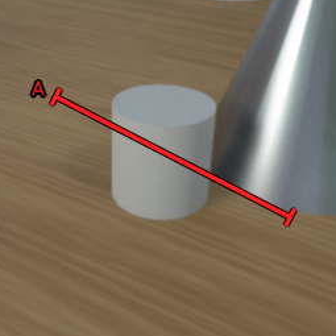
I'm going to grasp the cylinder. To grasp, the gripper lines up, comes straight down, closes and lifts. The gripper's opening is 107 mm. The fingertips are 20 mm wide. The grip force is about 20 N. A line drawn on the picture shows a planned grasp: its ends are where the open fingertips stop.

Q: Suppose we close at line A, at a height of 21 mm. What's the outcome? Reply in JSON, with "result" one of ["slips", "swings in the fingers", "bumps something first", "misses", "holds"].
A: {"result": "holds"}
